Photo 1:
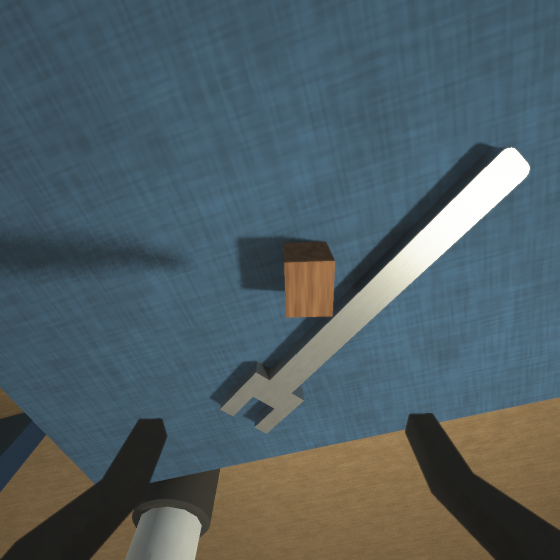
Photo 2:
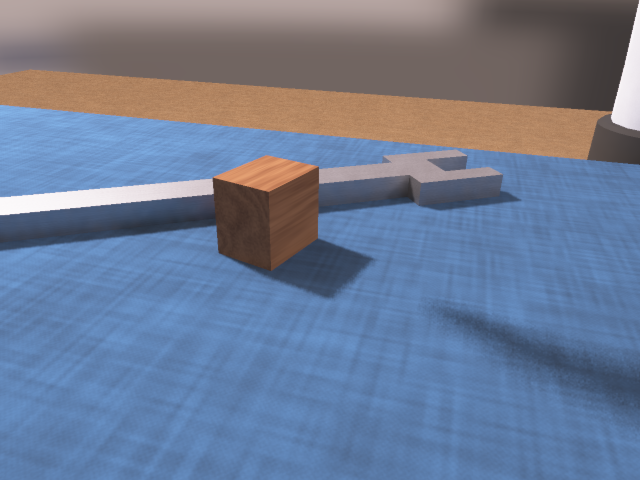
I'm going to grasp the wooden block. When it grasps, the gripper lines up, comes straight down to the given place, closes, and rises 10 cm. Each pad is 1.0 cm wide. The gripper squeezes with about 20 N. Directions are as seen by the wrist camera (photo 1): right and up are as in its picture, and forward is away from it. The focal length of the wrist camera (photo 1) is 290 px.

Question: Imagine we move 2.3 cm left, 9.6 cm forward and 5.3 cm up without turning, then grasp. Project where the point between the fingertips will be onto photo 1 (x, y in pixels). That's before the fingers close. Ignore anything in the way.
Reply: (250, 279)

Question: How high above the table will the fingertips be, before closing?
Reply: 2.0 cm

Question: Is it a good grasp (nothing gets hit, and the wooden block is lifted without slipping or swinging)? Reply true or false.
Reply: false

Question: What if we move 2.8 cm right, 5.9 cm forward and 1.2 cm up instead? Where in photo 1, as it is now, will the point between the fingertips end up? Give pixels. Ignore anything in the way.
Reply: (333, 352)

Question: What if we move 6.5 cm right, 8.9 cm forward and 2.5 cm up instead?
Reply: (379, 322)
